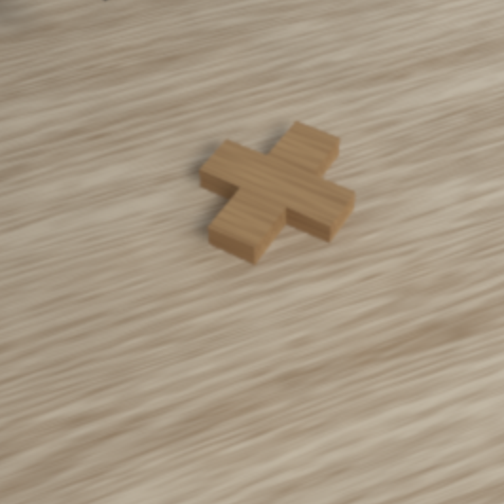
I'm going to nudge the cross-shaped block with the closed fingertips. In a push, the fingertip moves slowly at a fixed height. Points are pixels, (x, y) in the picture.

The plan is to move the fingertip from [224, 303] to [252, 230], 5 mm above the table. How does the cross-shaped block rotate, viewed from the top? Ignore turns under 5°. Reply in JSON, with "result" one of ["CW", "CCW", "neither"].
{"result": "neither"}
